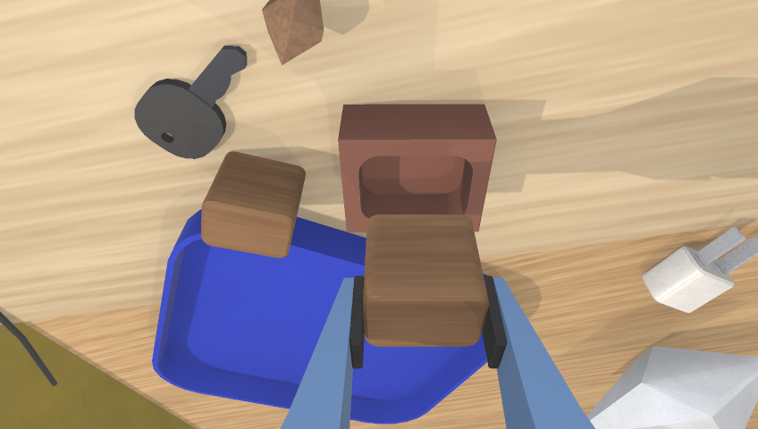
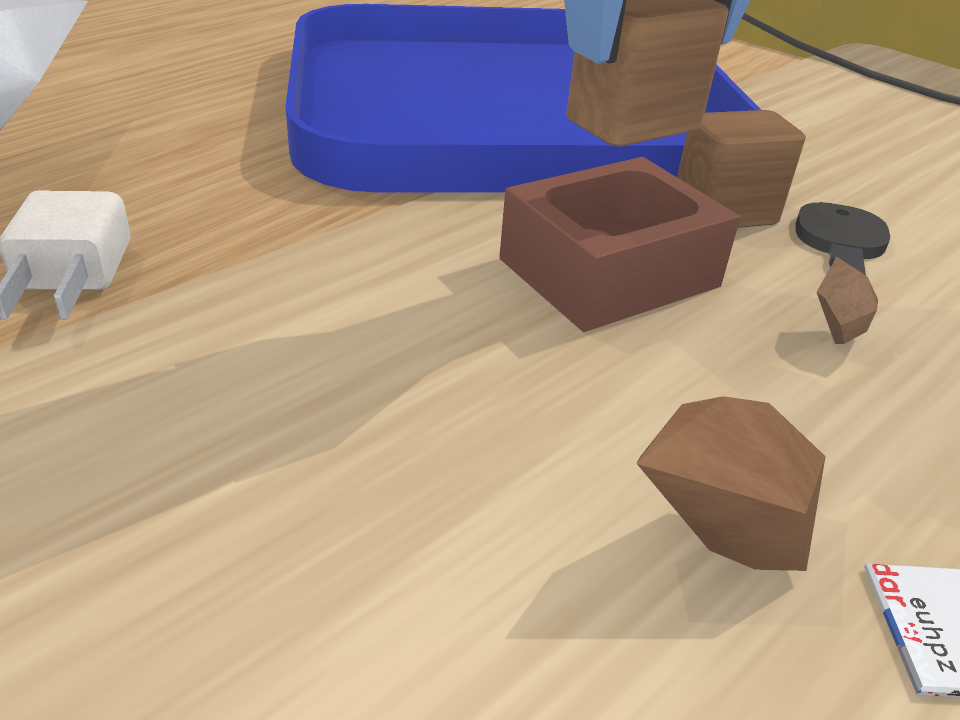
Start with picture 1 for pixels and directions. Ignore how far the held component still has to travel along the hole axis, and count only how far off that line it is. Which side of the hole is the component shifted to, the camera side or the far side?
The far side, 1 mm.

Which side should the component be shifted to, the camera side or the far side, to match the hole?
The camera side, 1 mm.

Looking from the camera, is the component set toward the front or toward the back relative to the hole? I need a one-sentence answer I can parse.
It is set toward the back.
